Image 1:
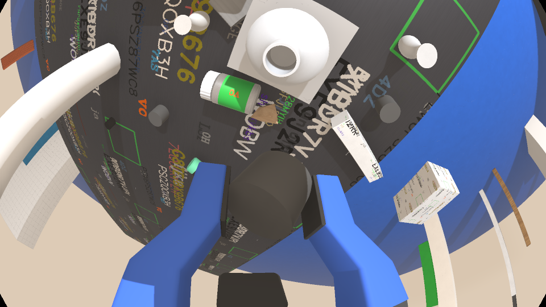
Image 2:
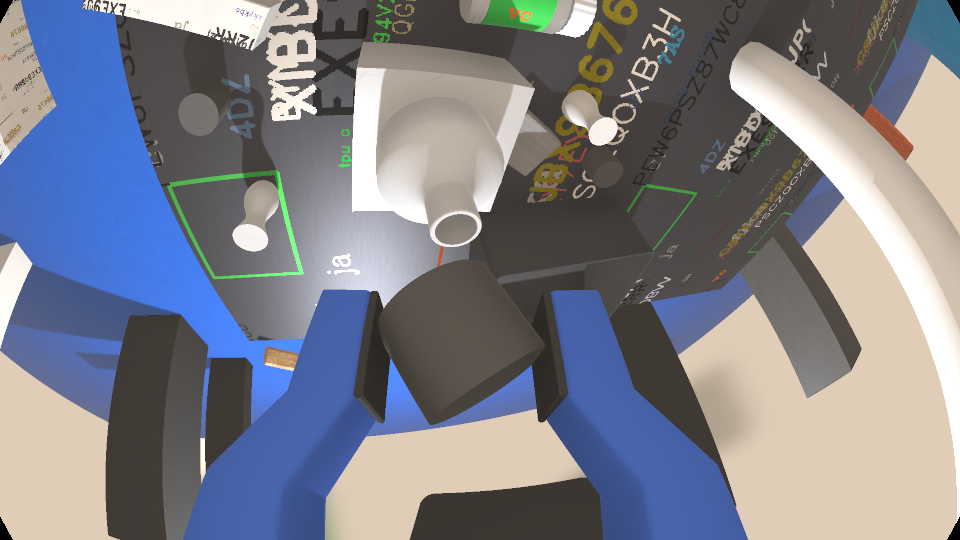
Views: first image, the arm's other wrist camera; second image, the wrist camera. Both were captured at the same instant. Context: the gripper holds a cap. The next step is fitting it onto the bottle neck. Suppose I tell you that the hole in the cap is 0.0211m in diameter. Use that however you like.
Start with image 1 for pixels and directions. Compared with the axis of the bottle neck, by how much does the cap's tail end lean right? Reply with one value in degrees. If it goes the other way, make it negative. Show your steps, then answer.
Leading end at (281, 178)
20 mm back along its center line: (255, 213)
If it were straight, that would be at (274, 224)
The difference has a component of 20.5 px left
At about 3.06 px/mm, that's 20.5 / 3.06 = 6.7 mm
Its tail end leans asin(6.7 / 20) = 20° that way, so its leading end points right
Final answer: -20
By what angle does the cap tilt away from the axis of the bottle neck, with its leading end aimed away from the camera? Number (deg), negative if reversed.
6
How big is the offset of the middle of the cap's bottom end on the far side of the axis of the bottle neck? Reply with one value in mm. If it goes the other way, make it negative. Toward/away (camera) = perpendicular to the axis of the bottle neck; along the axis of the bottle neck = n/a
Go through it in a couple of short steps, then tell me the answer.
Image 1: leading end at (281, 178), bottle neck at (280, 60)
Image 2: leading end at (433, 302), bottle neck at (456, 230)
Let g be the gap along the axis, d the offset away from image 1's camera, and s the offset to the right in image 1
s ≈ 12.4 mm
In image 1 it looks 39.4 mm out along the axis: 0.27 g + 0.94 d - 0.22 s = 39.4
In image 2 it looks 12.6 mm out along the axis: 0.73 g - 0.67 d - 0.09 s = 12.6
Solving: g = 47.4 mm, d = 31.2 mm
Final answer: 31.2
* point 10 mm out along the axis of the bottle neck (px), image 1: (278, 65)
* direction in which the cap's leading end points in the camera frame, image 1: [0.45, -0.47, 0.76]
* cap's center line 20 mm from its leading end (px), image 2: (490, 387)
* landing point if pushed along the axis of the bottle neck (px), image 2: (410, 164)
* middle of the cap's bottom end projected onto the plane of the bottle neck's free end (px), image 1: (291, 116)
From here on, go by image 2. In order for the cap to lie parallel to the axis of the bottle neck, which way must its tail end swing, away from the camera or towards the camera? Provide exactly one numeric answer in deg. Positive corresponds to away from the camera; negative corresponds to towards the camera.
-8
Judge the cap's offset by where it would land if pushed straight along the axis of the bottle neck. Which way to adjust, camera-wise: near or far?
Far.
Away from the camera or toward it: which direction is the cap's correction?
Away from the camera.
